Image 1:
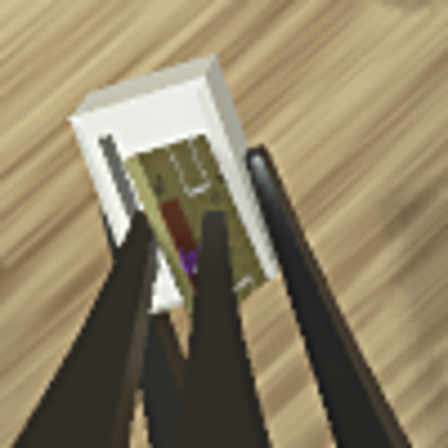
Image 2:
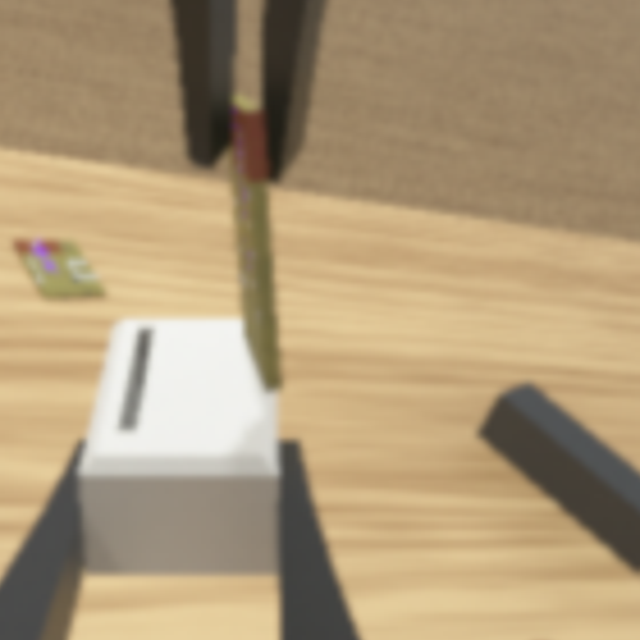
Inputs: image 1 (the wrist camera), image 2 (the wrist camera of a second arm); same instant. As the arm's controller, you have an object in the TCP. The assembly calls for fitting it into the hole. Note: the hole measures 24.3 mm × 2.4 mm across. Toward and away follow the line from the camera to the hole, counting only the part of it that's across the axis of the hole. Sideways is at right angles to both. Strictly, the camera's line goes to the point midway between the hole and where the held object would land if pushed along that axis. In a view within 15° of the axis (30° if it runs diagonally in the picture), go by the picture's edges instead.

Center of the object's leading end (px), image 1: (230, 208)
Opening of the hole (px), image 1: (131, 207)
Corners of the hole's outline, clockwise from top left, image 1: (97, 138), (111, 133), (164, 274), (150, 278)
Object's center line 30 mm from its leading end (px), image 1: (171, 241)
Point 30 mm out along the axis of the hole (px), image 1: (89, 291)
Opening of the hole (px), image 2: (137, 375)
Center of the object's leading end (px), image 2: (261, 363)
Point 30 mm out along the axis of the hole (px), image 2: (125, 154)
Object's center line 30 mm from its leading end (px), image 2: (243, 119)
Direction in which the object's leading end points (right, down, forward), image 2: [0.07, 0.98, 0.17]
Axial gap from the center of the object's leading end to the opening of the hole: 4 mm
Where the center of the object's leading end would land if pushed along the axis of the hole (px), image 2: (261, 390)
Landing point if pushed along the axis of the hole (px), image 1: (233, 198)

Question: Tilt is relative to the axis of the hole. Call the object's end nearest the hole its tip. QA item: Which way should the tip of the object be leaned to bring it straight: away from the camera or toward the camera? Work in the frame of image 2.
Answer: The tip should be leaned 15° away from the camera.

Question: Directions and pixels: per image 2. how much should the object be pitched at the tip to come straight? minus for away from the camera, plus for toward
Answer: -15°

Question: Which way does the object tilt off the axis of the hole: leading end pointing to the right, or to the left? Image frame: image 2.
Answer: Right

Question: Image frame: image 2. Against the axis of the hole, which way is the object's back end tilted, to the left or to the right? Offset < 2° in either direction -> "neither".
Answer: Left

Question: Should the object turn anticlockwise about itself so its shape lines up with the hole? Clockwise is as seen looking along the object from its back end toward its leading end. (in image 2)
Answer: No

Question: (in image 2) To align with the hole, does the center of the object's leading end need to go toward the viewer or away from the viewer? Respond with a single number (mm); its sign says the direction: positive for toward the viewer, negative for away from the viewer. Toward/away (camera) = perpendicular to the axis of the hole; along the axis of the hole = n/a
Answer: -5

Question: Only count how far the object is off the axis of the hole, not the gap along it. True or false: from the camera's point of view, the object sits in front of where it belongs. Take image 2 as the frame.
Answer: True

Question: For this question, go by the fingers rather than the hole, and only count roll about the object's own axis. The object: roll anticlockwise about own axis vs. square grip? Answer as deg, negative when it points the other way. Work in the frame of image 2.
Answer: 25

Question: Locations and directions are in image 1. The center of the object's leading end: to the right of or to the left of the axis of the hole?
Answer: Right

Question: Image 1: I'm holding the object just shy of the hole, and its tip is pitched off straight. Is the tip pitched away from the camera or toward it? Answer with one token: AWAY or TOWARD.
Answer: AWAY

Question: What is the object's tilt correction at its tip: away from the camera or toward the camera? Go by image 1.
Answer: The tip needs 9° toward the camera.

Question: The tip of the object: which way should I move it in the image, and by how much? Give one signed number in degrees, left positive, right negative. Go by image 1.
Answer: 13°

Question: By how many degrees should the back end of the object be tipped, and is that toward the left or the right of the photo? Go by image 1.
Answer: 13°, toward the right.
